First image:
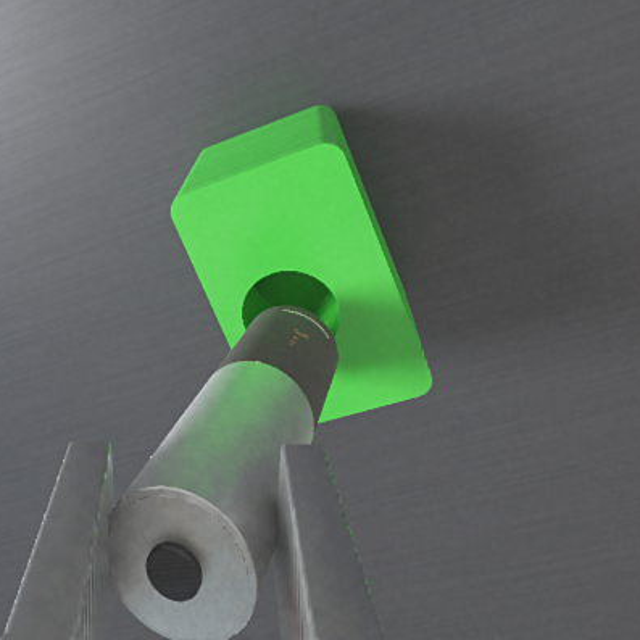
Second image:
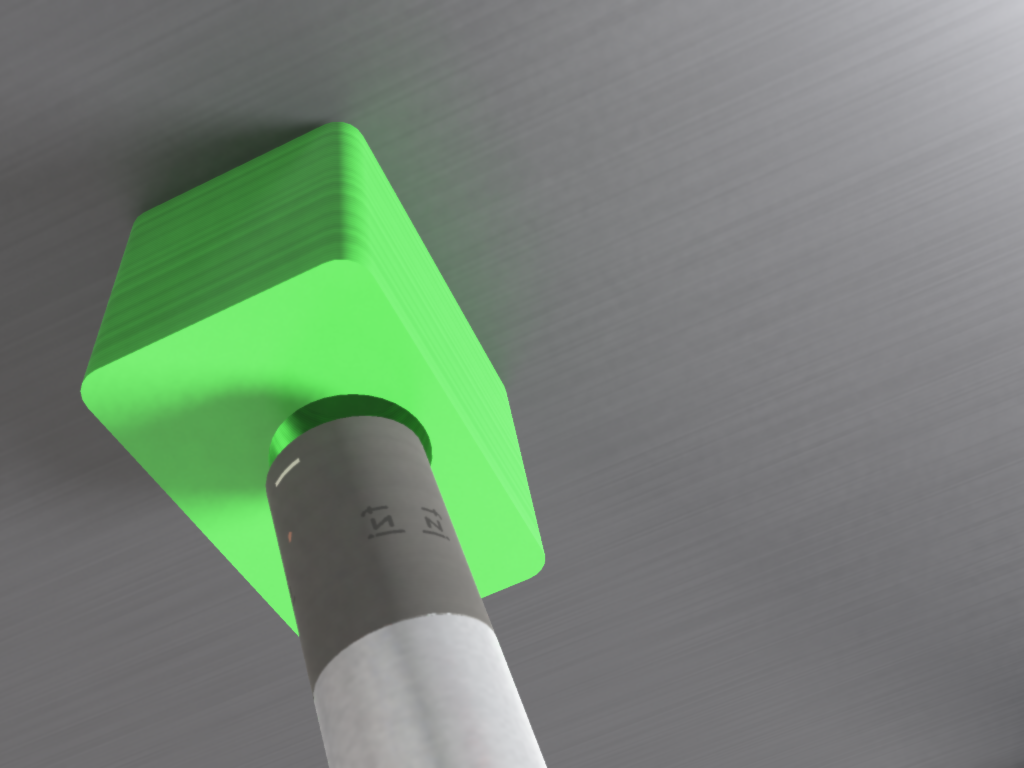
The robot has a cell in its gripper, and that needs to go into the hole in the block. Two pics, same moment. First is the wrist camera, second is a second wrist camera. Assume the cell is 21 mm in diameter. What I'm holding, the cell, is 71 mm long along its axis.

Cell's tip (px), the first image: (290, 350)
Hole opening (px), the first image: (290, 315)
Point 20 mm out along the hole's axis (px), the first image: (288, 363)
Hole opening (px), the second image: (351, 459)
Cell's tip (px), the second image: (346, 472)
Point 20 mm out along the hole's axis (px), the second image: (354, 563)
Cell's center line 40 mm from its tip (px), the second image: (430, 747)
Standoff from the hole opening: 7.9 mm
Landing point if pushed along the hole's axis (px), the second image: (345, 434)
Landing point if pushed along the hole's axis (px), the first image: (291, 332)
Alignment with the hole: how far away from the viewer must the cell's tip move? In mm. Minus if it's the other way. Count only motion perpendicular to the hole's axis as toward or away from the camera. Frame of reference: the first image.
-4.4
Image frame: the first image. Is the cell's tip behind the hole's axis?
Yes
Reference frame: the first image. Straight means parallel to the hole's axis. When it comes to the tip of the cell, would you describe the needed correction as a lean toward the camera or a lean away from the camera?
Toward
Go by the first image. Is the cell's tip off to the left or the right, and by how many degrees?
The right, 11°
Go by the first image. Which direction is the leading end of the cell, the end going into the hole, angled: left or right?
right
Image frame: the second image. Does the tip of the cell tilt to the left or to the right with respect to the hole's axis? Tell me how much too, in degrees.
Left, 12°
